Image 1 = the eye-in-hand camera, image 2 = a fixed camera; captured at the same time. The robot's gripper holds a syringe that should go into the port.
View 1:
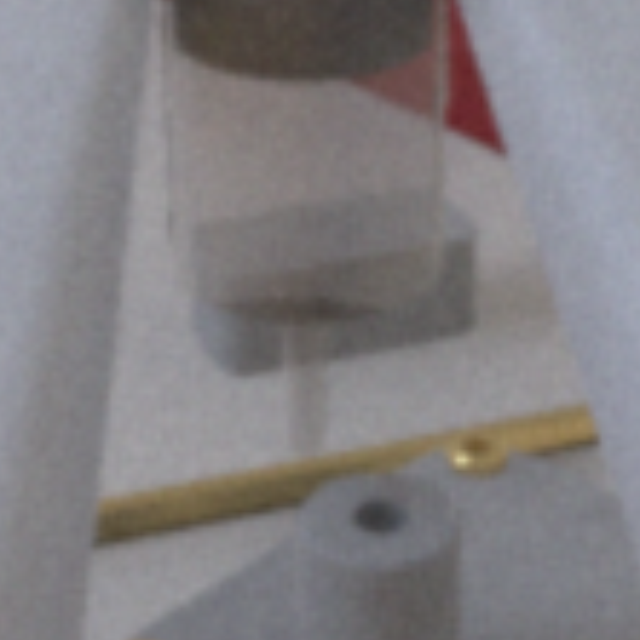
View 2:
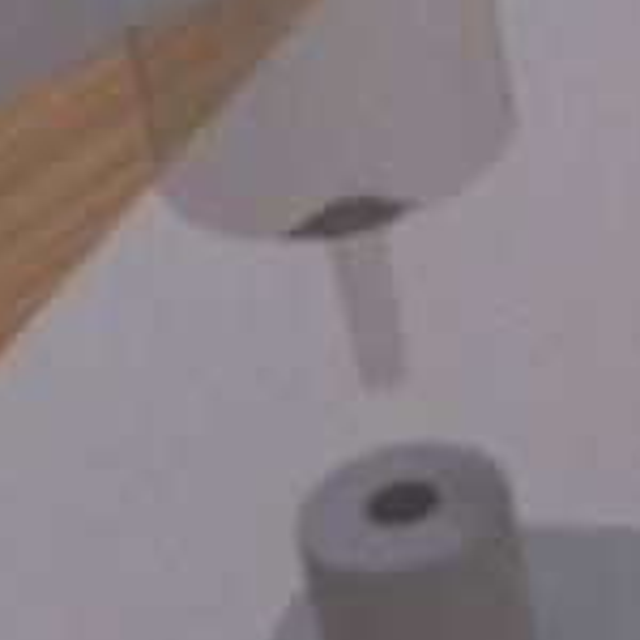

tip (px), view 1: (305, 445)
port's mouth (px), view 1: (379, 516)
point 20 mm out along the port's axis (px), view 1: (381, 305)
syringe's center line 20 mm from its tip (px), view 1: (304, 232)
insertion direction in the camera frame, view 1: [0.01, 0.95, 0.32]
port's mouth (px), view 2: (402, 503)
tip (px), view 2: (384, 375)
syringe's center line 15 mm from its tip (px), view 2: (344, 179)
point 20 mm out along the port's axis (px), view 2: (349, 239)
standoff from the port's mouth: 5.3 mm
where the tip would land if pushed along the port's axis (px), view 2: (397, 441)
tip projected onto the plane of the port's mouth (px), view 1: (305, 498)

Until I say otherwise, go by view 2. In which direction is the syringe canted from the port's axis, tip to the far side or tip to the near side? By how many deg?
0°

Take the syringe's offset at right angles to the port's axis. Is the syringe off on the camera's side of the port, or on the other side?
the other side

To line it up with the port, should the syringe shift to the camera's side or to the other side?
the camera's side

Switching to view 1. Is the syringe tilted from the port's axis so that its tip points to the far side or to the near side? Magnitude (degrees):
0°
